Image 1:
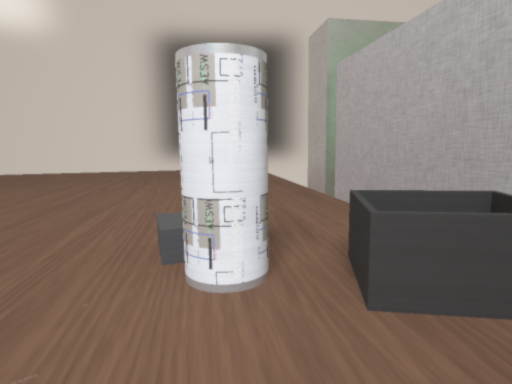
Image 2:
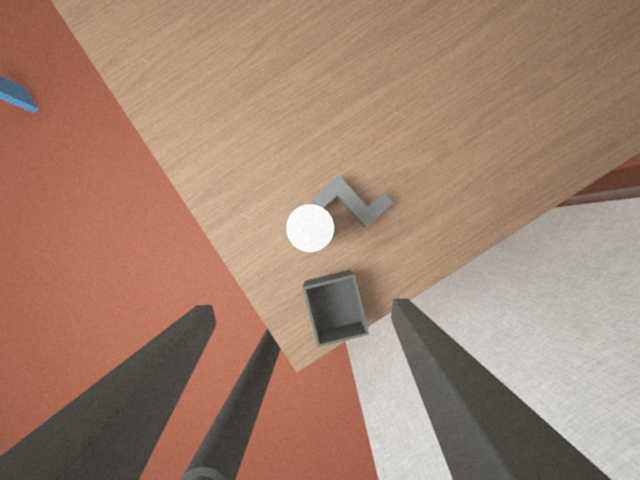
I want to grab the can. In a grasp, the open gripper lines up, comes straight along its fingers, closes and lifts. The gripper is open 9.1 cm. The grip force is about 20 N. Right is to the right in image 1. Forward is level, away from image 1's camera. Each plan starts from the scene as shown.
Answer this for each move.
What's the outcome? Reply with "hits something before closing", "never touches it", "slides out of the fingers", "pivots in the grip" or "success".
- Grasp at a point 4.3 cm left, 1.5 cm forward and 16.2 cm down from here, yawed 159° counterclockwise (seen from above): success
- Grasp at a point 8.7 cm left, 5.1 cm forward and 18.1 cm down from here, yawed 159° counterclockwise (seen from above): never touches it
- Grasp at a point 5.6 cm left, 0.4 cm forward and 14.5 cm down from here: success
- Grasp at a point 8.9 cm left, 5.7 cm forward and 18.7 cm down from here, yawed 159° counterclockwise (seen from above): never touches it
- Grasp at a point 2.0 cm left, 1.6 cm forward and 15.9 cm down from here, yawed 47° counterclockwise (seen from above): slides out of the fingers
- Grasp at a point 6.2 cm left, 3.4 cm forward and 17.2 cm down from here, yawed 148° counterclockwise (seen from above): slides out of the fingers
